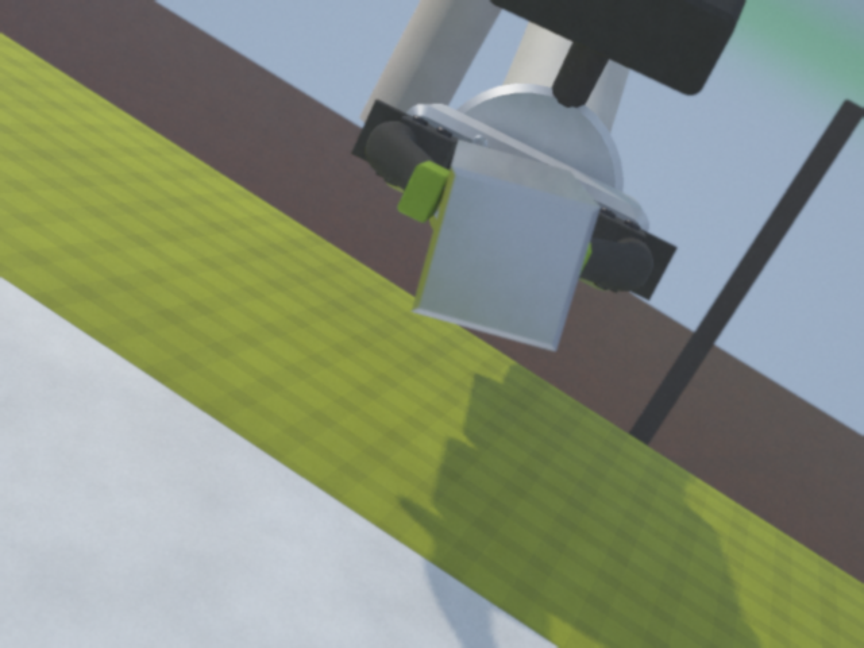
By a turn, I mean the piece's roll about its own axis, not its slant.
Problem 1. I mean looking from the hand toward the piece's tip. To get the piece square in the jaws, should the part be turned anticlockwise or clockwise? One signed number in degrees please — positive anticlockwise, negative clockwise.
10

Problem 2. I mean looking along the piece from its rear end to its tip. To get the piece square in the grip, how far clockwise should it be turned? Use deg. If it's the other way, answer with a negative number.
-10

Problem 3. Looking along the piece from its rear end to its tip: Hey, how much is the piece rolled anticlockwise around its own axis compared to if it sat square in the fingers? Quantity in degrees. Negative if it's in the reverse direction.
-10
